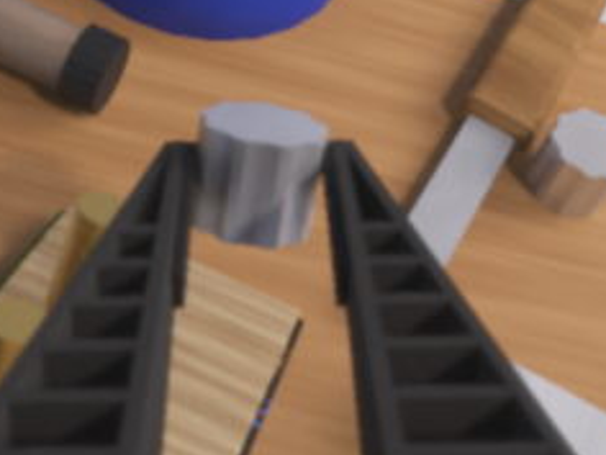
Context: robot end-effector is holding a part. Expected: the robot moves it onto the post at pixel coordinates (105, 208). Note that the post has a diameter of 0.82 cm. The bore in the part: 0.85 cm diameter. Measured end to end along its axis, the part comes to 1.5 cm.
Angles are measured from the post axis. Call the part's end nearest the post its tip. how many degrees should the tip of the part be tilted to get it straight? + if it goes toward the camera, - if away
-10.3°

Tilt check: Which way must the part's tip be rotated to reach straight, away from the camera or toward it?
The tip must be rotated 10.3° away from the camera.

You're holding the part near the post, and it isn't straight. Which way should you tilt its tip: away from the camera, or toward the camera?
away

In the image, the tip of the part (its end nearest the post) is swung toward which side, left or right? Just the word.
right

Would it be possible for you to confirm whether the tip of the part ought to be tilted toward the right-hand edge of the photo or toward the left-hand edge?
It ought to be tilted toward the left-hand edge.

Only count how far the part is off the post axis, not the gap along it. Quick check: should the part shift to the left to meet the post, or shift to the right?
It should shift to the left.

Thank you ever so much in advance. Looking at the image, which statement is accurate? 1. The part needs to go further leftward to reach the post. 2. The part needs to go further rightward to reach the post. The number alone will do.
1

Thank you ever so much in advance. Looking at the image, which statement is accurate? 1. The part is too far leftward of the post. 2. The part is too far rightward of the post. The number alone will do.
2
